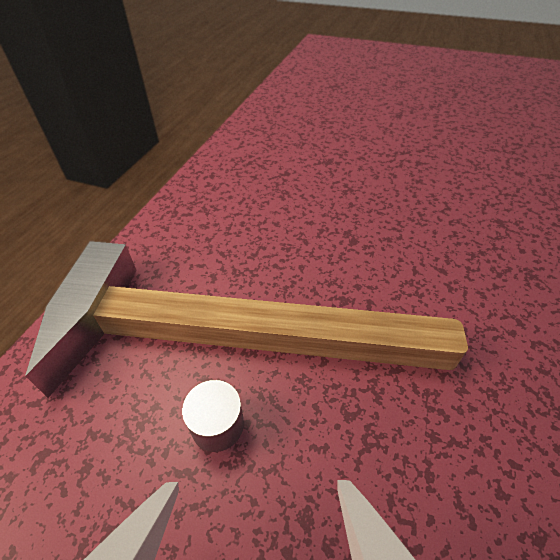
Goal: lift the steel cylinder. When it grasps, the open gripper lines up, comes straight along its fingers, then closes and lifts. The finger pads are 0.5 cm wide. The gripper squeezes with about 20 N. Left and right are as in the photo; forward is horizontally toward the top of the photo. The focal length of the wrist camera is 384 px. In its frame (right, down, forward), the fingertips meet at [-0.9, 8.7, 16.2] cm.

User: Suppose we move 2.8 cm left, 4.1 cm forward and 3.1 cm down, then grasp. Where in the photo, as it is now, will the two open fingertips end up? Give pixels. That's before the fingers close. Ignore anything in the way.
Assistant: [152, 420] and [273, 419]

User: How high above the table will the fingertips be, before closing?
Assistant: 1.5 cm

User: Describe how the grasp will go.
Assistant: It's held firmly, and lifts cleanly.

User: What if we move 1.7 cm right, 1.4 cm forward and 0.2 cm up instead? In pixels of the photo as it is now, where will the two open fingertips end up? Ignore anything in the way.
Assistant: [221, 450] and [373, 449]

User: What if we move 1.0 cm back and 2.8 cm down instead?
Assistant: [187, 525] and [333, 523]

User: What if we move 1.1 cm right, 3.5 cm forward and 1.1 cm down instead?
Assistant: [215, 415] and [349, 414]

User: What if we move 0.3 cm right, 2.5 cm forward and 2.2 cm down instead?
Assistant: [201, 443] and [333, 441]

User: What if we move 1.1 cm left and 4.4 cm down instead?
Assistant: [174, 509] and [306, 507]
